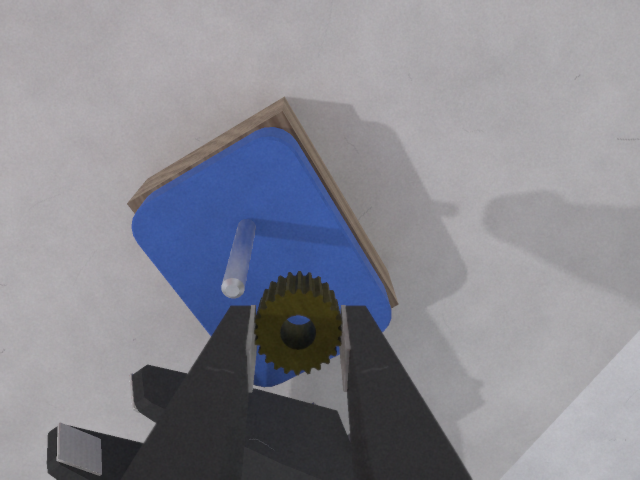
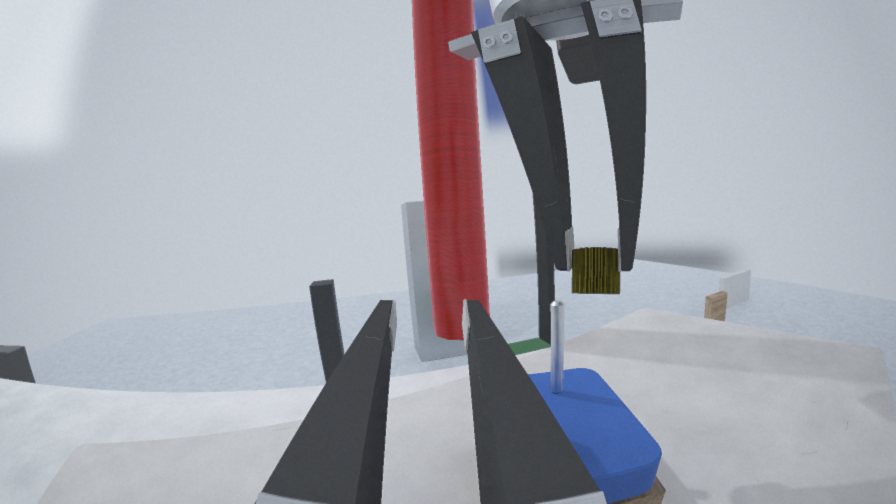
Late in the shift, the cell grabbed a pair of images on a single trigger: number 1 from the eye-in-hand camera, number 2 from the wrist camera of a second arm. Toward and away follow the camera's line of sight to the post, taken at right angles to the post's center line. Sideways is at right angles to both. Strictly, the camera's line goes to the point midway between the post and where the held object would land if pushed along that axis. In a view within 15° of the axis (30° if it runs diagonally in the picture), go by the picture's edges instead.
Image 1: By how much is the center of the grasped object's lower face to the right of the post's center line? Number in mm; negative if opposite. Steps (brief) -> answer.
Leading end at x=298, y=309, post at x=232, y=290
Gap along the axis ≈ 5.1 mm
Pushed straight on, it lands at x=298, y=300
Its miss has a component of 67.2 px to the right
Scale that way ≈ 3.35 px/mm
Offset = 67.2 / 3.35 = 20.1 mm
Answer: 20.1
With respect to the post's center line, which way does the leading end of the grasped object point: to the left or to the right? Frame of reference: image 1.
right
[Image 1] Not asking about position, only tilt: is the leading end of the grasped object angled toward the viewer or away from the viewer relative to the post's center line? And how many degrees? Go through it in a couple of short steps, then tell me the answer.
Leading end at x=298, y=309
20 mm back along its center line: x=298, y=332
If it were straight, that would be at x=298, y=349
The difference has a component of 15.6 px toward the viewer
At about 3.27 px/mm, that's 15.6 / 3.27 = 4.8 mm
Its tail end leans asin(4.8 / 20) = 14° that way, so its leading end points away from the viewer
Answer: away, 14°
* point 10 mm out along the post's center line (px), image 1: x=228, y=307
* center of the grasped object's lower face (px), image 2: x=595, y=293
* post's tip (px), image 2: x=557, y=301
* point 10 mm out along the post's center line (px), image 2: x=557, y=281
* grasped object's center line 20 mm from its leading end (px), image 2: x=596, y=250
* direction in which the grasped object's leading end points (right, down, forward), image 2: [-0.05, 0.99, -0.09]
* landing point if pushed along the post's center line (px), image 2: x=595, y=304
